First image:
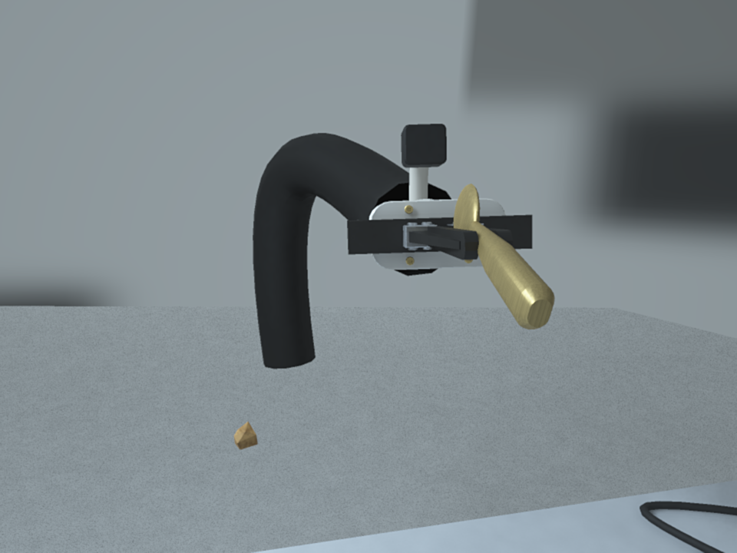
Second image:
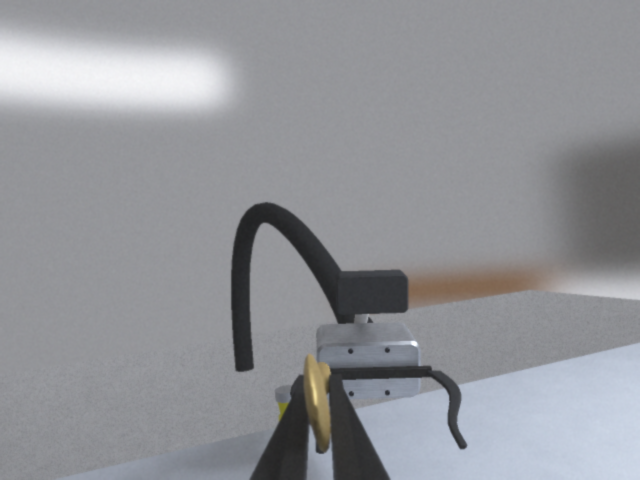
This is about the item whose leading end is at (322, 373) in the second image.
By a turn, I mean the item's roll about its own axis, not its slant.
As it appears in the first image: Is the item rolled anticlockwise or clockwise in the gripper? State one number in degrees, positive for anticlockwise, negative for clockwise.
-11

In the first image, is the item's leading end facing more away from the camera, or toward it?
Toward

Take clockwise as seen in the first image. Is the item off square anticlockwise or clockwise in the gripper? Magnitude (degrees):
Clockwise, 11 degrees
